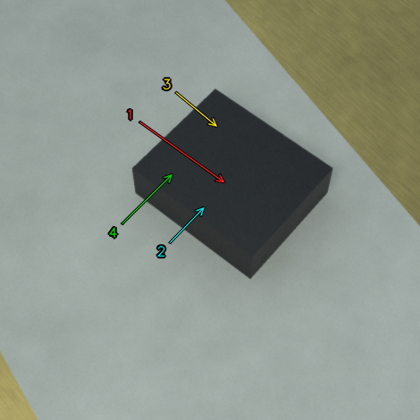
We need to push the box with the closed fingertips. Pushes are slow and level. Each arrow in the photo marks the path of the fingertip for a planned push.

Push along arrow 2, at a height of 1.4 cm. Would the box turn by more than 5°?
No
